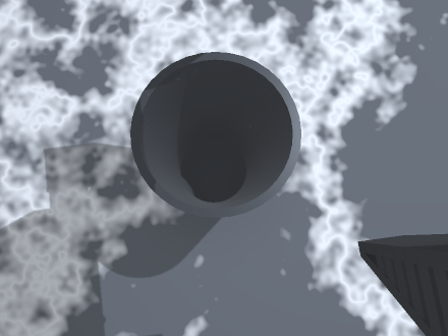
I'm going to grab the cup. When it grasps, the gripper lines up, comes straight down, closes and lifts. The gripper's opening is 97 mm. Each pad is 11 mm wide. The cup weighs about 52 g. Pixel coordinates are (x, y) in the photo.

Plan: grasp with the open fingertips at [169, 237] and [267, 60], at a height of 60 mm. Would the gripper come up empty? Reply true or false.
false
